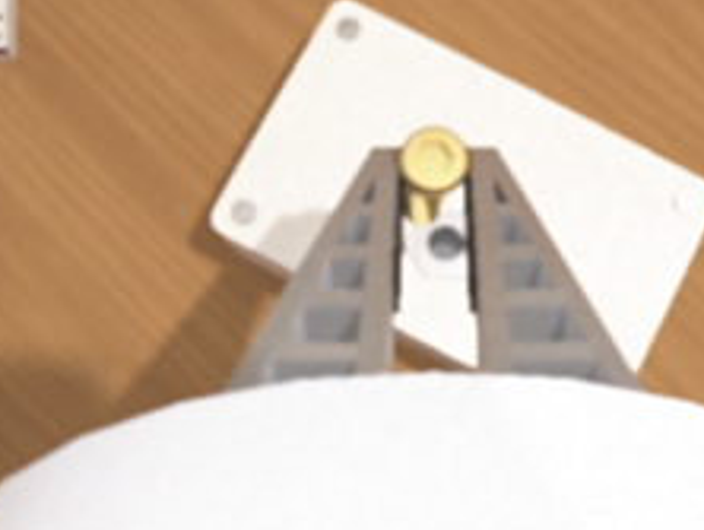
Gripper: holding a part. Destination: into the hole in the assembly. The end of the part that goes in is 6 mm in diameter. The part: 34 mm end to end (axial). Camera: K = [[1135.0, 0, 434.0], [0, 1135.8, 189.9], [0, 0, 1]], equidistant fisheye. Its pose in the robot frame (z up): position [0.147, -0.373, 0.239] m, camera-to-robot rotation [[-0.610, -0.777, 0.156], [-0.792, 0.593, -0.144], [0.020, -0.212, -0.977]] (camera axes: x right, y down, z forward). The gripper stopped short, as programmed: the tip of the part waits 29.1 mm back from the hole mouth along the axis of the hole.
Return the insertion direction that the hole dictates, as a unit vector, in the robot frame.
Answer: [0.00, 0.00, -1.00]
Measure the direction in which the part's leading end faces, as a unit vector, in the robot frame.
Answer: [0.02, 0.04, -1.00]
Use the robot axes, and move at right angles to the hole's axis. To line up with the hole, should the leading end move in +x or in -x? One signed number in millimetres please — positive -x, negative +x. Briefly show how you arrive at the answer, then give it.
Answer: Move right ≈ 4.7 mm, along [-0.61, -0.79, 0.00]
Move down in the image ≈ 0.7 mm, along [-0.79, 0.61, 0.00]
x: 4.7 × -0.61 + 0.7 × -0.79 = -3.4 mm
Answer: 3.4
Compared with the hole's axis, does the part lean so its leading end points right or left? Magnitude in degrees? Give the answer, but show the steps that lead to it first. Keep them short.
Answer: Leading end at x=421, y=209
30 mm back along its center line: x=432, y=165
If it were straight, that would be at x=423, y=165
The difference has a component of 9.5 px right
At about 7.38 px/mm, that's 9.5 / 7.38 = 1.3 mm
Its rear end leans asin(1.3 / 30) = 2° that way, so its leading end points left
Answer: Left, 2 deg
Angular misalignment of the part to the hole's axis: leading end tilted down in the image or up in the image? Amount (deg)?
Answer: 0 deg
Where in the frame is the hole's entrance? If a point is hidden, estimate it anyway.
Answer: x=445, y=243
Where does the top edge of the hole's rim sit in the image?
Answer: x=445, y=225
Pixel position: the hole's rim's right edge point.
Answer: x=464, y=243
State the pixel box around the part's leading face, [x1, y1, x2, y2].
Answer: [403, 191, 439, 226]
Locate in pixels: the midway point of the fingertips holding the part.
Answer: x=434, y=161
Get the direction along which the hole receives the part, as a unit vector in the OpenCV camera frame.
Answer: [-0.02, 0.21, 0.98]
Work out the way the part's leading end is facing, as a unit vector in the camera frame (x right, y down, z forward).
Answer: [-0.06, 0.21, 0.97]
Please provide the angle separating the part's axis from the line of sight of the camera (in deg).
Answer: 12 deg
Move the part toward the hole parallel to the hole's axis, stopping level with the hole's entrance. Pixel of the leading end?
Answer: x=420, y=239
